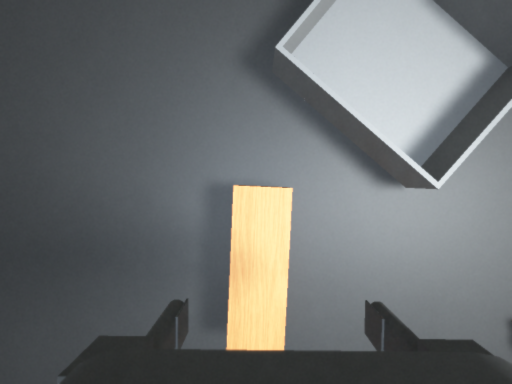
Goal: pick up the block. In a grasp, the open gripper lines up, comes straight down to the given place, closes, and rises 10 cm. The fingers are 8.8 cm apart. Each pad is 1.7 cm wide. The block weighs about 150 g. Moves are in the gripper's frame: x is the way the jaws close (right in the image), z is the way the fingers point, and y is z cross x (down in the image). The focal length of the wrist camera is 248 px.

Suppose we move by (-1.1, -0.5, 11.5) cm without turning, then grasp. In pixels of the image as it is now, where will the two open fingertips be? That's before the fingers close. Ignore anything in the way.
(210, 245) and (302, 246)

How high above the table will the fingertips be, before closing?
0.4 cm

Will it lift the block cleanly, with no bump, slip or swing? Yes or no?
Yes

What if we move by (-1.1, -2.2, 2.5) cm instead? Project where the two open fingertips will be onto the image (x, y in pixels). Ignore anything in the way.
(181, 256) and (328, 257)

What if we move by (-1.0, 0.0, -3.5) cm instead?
(133, 366) and (378, 369)
